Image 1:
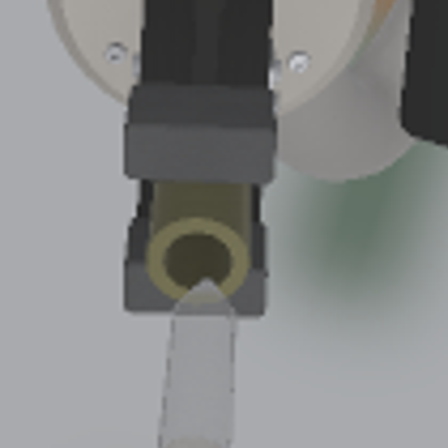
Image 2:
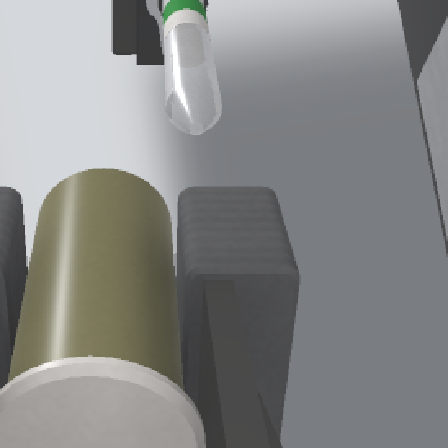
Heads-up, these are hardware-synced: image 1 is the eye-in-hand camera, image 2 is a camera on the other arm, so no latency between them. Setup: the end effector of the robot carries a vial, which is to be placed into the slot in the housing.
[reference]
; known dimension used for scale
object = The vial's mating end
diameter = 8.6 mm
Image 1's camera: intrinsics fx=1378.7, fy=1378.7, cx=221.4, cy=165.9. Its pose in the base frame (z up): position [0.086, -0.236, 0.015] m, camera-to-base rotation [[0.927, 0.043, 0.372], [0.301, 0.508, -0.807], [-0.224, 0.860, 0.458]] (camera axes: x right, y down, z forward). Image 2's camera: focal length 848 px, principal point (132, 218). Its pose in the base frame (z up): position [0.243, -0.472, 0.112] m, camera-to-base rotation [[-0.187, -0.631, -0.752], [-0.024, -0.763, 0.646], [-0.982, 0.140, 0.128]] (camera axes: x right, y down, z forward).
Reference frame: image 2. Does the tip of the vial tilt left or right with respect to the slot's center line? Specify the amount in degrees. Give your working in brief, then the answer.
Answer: Tip at (196, 128)
50 mm back along its center line: (185, 24)
If it were straight, that would be at (179, 19)
The difference has a component of 5.2 px right
At about 5.1 px/mm, that's 5.2 / 5.1 = 1.0 mm
Its back end leans asin(1.0 / 50) = 1° that way, so its tip points left
=> 1° left

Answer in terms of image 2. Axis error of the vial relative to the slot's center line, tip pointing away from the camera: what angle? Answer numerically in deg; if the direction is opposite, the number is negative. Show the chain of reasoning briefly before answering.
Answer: Tip at (196, 128)
50 mm back along its center line: (185, 24)
If it were straight, that would be at (179, 19)
The difference has a component of 5.2 px away from the camera
At about 4.94 px/mm, that's 5.2 / 4.94 = 1.1 mm
Its back end leans asin(1.1 / 50) = 1° that way, so its tip points towards the camera
=> -1

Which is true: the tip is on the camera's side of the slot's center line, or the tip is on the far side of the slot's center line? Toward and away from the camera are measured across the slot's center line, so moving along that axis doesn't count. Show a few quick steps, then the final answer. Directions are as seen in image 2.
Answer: Image 2: tip at (196, 128), slot at (104, 227)
Image 1: tip at (206, 286), slot at (197, 262)
Let g be the gap along the axis, d the offset away from image 2's camera, and s the offset to the right in image 2
s ≈ 12.8 mm
In image 2 it looks 15.1 mm out along the axis: 0.53 g - 0.84 d + 0.1 s = 15.1
In image 1 it looks 1.4 mm across the axis (right is positive): -1.0 d + 0.04 s = 1.4
Solving: g = 24.7 mm, d = -0.9 mm
=> camera's side

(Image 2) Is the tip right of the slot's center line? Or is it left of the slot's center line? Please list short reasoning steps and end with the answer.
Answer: Tip at (196, 128), slot at (104, 227)
Gap along the axis ≈ 24.7 mm
Pushed straight in, it lands at (209, 216)
Its miss has a component of 105.2 px right
Scale that way ≈ 8.24 px/mm
Offset = 105.2 / 8.24 = 12.8 mm
=> right
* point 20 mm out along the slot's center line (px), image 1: (193, 338)
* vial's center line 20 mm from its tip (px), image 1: (200, 374)
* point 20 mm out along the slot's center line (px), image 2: (108, 152)
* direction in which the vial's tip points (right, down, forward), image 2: [-0.02, 0.50, -0.86]
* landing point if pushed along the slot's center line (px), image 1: (210, 193)

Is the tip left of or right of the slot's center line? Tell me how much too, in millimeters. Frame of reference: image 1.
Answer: 1.5 mm right

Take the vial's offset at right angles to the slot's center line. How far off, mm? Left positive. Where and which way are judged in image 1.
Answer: -1.5 mm
